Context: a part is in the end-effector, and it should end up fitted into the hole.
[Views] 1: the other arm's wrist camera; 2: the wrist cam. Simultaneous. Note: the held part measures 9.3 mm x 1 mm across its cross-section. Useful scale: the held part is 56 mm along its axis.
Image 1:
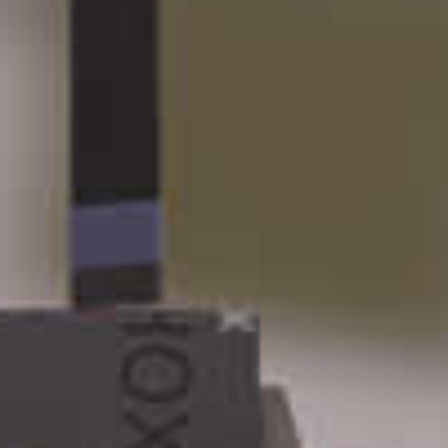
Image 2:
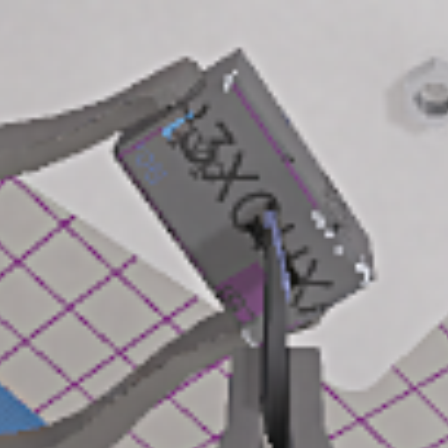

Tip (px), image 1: (115, 307)
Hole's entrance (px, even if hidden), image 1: (140, 323)
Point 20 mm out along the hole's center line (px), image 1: (139, 118)
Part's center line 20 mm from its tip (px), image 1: (114, 107)
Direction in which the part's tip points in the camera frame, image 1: [0.00, 1.00, -0.09]
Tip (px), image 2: (277, 236)
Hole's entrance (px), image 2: (273, 254)
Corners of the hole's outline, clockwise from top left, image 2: (244, 225), (257, 217), (303, 283), (290, 290)
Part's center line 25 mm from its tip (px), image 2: (276, 313)
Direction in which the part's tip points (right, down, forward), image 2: [0.02, -0.43, 0.90]
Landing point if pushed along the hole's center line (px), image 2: (278, 231)
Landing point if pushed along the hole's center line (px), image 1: (115, 326)

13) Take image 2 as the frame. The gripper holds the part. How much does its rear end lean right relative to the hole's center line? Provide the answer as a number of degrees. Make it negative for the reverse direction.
0.8

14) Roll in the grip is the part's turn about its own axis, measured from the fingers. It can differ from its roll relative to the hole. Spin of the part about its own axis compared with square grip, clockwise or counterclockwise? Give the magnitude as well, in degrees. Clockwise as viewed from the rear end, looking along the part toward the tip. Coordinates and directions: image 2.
Counterclockwise, 10.9°

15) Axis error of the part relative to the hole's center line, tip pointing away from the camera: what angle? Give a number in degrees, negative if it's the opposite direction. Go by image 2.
1.0

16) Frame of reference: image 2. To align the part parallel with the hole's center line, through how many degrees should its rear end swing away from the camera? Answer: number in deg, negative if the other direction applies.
1.0

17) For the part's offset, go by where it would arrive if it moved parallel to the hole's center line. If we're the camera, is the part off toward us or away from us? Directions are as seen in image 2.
toward us

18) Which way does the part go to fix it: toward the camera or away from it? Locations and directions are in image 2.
Away from the camera, 3.1 mm.

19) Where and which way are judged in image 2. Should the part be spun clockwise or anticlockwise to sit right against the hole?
anticlockwise

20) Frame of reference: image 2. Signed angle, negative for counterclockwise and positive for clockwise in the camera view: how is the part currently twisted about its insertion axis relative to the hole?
22.1°

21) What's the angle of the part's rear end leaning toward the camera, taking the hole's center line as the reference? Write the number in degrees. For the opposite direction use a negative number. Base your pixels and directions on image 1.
-1.2

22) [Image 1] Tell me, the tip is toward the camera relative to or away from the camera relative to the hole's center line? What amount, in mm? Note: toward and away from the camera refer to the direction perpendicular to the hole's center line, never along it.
Away, 2.0 mm

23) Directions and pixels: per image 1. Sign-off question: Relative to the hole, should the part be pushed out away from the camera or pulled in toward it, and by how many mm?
In toward the camera, 2.0 mm
